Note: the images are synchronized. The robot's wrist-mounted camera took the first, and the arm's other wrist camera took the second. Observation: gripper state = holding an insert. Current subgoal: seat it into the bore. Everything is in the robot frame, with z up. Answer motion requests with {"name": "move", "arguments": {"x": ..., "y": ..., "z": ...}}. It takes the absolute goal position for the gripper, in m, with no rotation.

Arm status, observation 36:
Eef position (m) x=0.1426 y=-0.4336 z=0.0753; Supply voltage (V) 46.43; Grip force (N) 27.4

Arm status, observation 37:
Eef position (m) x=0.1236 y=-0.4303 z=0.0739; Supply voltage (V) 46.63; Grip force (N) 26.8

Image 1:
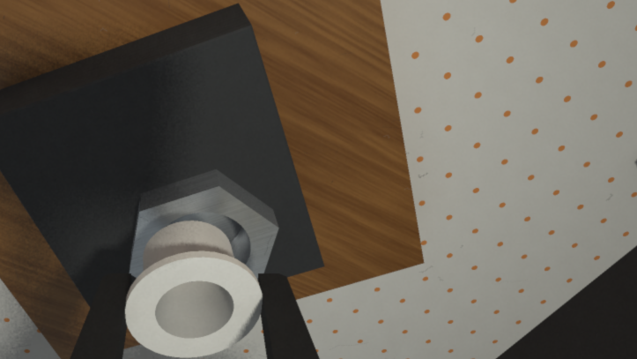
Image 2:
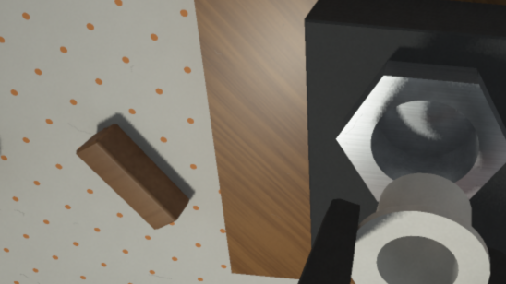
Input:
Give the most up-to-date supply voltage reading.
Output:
46.63 V
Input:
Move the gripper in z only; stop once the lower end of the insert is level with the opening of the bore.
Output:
{"name": "move", "arguments": {"x": 0.1236, "y": -0.4303, "z": 0.0614}}
